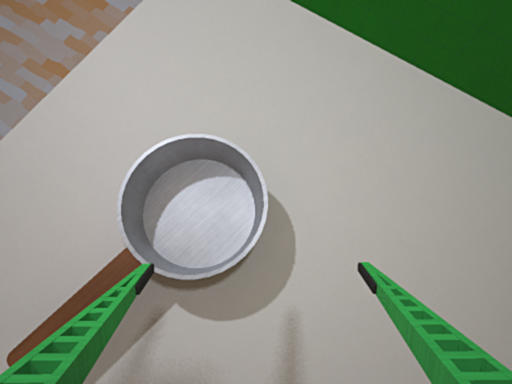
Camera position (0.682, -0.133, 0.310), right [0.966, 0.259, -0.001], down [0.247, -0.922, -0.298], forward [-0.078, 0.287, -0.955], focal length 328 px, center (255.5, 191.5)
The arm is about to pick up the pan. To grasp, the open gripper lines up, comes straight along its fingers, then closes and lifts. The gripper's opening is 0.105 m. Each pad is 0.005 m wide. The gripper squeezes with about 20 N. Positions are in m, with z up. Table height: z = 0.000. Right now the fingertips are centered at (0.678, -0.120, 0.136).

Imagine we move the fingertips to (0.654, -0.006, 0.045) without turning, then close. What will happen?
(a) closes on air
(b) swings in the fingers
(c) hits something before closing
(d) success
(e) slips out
a

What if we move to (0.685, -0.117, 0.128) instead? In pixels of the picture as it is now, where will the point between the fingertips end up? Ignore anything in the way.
(269, 266)

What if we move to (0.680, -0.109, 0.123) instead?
(263, 251)

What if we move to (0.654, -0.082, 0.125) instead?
(233, 195)

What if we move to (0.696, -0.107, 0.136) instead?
(295, 253)

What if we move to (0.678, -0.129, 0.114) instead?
(251, 286)

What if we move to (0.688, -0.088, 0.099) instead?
(282, 228)

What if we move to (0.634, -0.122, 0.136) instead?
(174, 249)

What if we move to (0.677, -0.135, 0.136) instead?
(245, 297)
